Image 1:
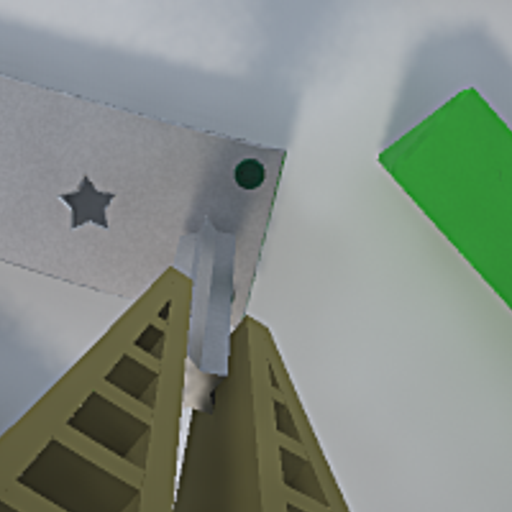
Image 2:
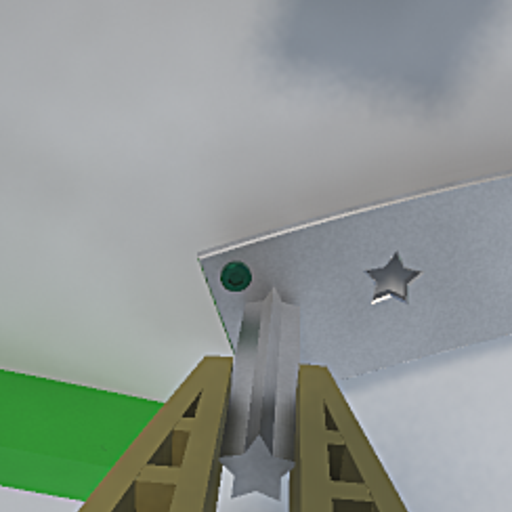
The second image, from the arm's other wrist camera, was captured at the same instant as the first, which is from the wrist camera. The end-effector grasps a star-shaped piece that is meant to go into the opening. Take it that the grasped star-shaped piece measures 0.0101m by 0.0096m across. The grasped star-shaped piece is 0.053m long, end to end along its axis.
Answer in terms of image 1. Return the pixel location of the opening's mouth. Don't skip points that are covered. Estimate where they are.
x=87, y=205
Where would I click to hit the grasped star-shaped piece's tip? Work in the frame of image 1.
x=208, y=243
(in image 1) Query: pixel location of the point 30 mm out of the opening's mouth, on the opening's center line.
x=42, y=233
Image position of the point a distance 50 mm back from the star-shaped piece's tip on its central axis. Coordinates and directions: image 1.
x=188, y=376
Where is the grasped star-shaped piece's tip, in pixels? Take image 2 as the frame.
x=272, y=313
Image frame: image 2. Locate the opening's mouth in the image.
x=393, y=280
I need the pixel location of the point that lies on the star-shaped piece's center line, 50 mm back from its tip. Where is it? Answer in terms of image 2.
x=258, y=458
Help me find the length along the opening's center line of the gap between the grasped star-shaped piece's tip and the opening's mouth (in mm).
1.0 mm
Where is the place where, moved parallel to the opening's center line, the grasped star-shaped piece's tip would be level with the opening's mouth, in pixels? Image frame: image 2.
x=271, y=310
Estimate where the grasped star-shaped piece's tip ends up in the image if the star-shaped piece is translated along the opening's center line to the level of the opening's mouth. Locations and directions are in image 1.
x=209, y=242
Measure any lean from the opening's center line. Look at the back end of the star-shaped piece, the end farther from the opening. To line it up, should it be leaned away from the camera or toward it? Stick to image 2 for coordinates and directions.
Away
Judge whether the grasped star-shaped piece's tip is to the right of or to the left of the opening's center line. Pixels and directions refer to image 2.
left
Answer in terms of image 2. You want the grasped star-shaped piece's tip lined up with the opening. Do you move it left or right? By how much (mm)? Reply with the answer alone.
right, 23.1 mm
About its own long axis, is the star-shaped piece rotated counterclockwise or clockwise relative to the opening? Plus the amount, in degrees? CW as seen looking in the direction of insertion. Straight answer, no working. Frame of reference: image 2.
clockwise, 2 degrees
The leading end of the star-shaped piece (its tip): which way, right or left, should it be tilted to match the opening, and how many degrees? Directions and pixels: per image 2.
Left, 4°
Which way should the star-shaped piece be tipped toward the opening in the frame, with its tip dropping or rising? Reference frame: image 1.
dropping
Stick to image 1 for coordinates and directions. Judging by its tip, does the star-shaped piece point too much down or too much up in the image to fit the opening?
up
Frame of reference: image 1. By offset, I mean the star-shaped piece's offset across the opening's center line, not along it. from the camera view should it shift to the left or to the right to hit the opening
to the left
